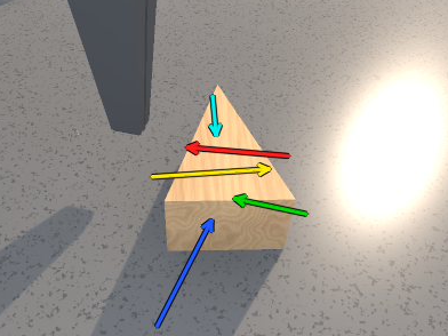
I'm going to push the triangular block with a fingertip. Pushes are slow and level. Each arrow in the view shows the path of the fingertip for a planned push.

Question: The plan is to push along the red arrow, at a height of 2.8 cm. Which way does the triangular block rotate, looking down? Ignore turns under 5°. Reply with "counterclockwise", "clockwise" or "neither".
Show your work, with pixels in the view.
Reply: The push goes from [288, 155] to [187, 147].
In the view, it goes mostly left.
The center of mass is at [223, 180]. Projected to the push's height, it's at [224, 167].
The push's line passes above the center of mass.
Pushing left, above the center of mass, turns it counterclockwise.
Answer: counterclockwise
